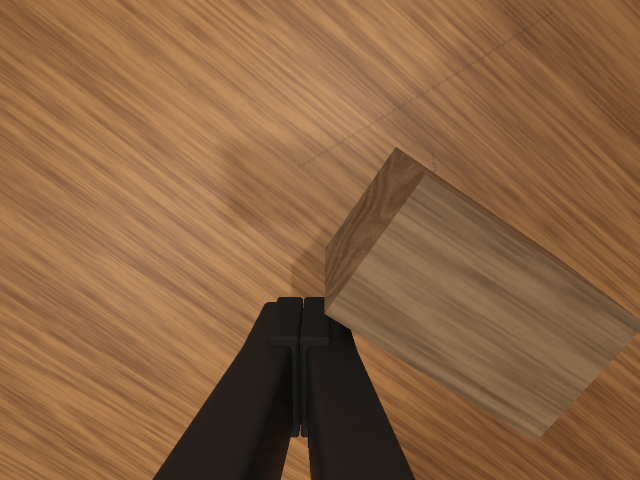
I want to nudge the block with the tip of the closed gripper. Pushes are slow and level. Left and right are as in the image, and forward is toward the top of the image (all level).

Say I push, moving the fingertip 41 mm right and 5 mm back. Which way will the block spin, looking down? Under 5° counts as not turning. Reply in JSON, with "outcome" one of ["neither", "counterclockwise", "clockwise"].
{"outcome": "counterclockwise"}
